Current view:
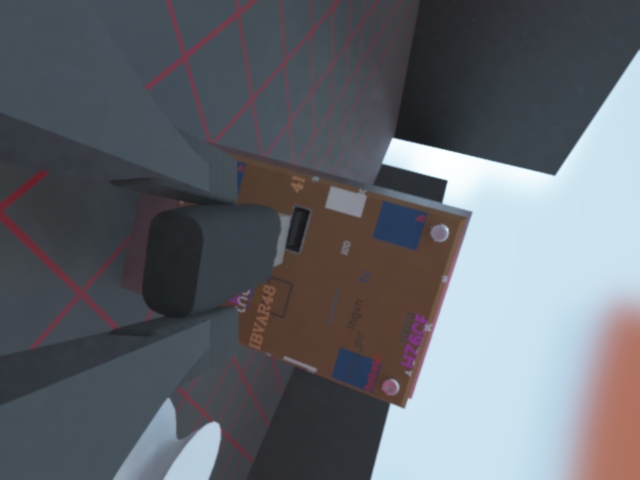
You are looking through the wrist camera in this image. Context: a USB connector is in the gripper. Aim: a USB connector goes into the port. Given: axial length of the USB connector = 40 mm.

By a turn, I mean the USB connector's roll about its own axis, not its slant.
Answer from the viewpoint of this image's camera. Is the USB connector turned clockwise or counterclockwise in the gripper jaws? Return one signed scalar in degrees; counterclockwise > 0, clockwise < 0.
-15
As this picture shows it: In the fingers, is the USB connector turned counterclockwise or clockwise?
Clockwise
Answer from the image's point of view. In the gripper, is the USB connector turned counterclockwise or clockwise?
Clockwise
